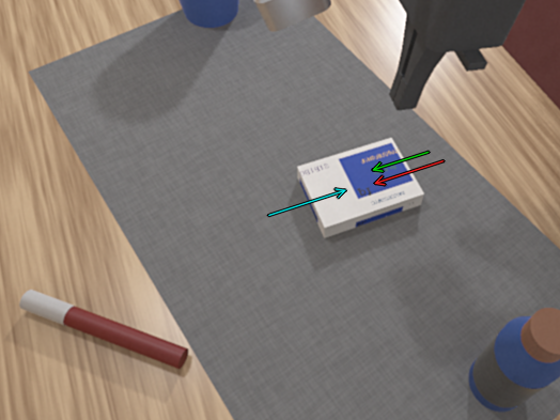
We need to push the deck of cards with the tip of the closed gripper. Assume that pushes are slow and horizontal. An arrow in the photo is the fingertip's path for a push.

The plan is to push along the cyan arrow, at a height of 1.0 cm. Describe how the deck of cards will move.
It slides along with almost no turn.
